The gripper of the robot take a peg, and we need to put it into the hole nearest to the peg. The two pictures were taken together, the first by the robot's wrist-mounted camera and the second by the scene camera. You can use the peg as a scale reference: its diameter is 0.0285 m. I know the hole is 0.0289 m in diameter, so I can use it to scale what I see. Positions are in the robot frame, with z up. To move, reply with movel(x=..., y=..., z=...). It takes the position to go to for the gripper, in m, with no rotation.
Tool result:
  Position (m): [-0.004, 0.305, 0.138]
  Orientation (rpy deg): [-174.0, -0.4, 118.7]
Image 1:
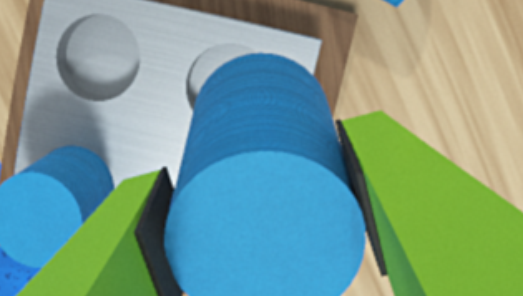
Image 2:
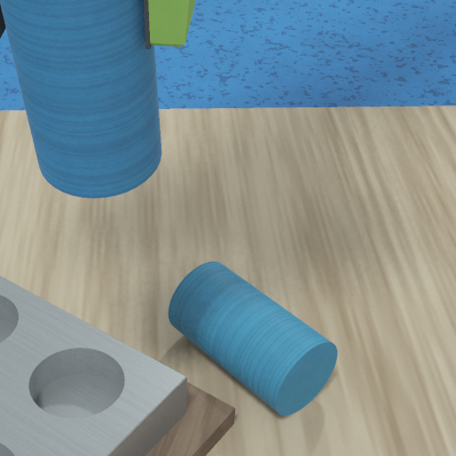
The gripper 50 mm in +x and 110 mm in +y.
movel(x=0.046, y=0.415, z=0.138)
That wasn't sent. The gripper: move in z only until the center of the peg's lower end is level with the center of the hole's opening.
movel(x=-0.004, y=0.305, z=0.057)
